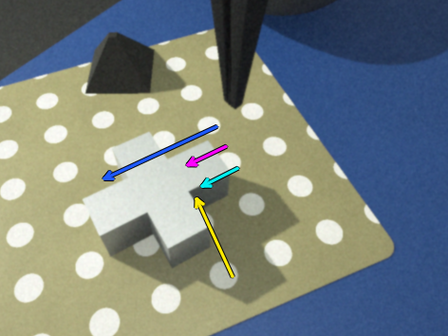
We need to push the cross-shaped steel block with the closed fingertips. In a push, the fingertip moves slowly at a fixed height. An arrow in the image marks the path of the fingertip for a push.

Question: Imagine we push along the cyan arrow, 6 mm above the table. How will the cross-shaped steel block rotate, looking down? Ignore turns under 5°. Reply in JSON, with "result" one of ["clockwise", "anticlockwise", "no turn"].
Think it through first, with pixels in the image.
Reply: The push goes from [237, 168] to [202, 186].
In the image, it goes mostly left.
The center of mass is at [160, 197]. Projected to the push's height, it's at [161, 205].
The push's line passes through the center of mass.
Pushing left, through the center of mass, slides it with almost no turn.
Answer: {"result": "no turn"}
